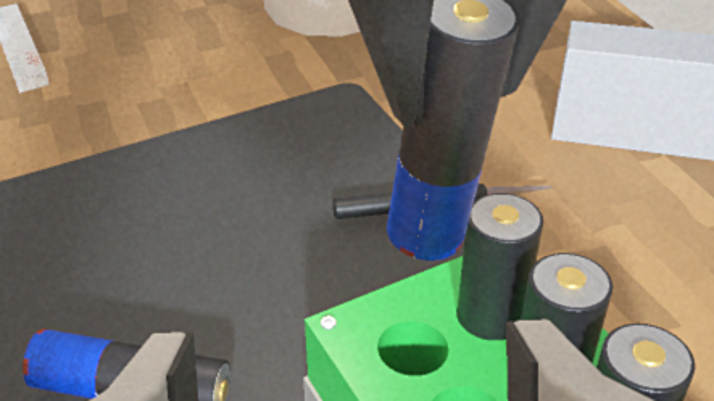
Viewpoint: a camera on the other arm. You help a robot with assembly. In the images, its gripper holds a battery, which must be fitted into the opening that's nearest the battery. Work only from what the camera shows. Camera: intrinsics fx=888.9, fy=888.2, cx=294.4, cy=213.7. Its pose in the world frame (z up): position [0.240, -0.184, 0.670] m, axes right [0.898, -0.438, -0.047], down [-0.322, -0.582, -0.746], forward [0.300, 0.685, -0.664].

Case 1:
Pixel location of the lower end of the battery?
(425, 232)

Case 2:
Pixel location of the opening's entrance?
(412, 347)

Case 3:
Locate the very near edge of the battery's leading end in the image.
(423, 261)

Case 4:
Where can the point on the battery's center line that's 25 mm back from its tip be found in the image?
(439, 165)

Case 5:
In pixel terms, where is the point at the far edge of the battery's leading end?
(427, 205)

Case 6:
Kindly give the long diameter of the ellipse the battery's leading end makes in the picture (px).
78

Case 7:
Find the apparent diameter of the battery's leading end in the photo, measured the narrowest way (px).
56

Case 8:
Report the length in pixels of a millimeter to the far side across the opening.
2.6

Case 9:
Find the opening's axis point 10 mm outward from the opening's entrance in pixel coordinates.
(414, 325)

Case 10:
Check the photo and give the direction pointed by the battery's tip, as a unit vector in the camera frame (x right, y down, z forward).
[-0.03, 0.69, 0.73]

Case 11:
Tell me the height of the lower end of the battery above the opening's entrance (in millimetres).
44.1

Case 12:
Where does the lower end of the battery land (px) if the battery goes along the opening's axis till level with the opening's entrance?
(417, 338)

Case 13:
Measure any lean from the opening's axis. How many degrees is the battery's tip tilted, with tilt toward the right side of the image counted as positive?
-5°

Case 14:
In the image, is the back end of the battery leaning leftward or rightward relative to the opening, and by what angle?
Rightward, 5°

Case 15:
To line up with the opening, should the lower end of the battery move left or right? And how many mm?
1.3 mm left

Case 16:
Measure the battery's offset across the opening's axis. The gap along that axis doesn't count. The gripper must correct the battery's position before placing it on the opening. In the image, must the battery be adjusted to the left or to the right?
To the left

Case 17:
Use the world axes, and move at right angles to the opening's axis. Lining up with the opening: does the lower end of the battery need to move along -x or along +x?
-x

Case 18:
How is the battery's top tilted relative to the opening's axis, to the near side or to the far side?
near side

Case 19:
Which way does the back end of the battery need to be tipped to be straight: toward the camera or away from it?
The back end needs to be tipped away from the camera.

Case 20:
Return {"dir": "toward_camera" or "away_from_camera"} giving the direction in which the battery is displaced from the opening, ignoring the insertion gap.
{"dir": "away_from_camera"}

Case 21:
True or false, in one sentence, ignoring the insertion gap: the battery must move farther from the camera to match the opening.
False, it must not move farther from the camera.

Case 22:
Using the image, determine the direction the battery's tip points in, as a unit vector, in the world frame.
[-0.03, 0.11, -0.99]

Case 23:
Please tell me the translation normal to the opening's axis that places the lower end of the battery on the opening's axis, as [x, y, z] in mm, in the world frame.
[-3.4, -2.5, 0.0]

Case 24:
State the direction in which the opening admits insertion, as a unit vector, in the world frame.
[0.00, 0.00, -1.00]
